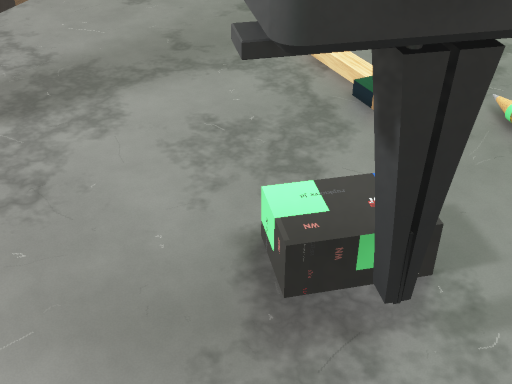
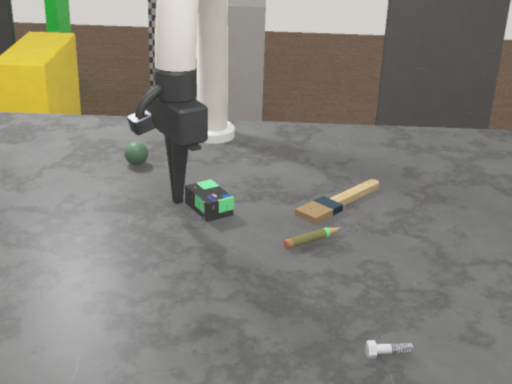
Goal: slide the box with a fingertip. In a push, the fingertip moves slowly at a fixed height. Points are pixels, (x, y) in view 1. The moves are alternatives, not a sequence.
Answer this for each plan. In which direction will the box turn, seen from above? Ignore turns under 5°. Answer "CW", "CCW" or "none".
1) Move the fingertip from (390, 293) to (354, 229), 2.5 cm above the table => none
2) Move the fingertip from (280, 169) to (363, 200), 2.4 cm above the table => CW
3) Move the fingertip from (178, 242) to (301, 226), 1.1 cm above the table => CW
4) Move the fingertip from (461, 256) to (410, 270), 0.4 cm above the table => CW
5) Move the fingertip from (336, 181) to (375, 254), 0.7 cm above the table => CW
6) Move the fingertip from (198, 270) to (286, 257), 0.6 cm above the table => none
